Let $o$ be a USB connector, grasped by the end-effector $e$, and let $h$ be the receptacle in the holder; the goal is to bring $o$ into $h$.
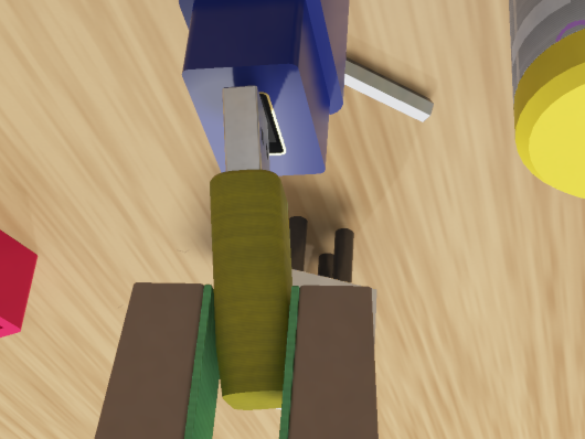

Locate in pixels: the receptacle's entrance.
(257, 125)
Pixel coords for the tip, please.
(245, 105)
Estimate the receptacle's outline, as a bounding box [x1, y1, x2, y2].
[228, 93, 284, 154]
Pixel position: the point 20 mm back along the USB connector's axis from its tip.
(252, 249)
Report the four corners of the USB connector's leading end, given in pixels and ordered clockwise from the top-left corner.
(221, 86), (256, 84), (267, 122), (235, 124)
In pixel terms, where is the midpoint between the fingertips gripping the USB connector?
(257, 307)
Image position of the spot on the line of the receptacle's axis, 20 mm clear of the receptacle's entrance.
(244, 244)
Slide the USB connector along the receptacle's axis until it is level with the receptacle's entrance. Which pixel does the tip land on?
(247, 94)
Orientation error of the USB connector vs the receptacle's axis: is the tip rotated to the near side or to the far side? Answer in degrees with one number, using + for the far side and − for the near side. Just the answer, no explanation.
-16
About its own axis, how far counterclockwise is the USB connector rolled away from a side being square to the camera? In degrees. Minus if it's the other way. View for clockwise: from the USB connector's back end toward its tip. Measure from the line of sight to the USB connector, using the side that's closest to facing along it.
7
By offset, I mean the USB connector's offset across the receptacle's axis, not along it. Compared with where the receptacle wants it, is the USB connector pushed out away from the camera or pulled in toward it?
Pulled in
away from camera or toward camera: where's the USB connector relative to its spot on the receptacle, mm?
toward camera, 6 mm
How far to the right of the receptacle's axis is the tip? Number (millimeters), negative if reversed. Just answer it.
-2
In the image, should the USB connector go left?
No
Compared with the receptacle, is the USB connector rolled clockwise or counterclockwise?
Clockwise
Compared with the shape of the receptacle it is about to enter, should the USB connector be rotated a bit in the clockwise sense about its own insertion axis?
No
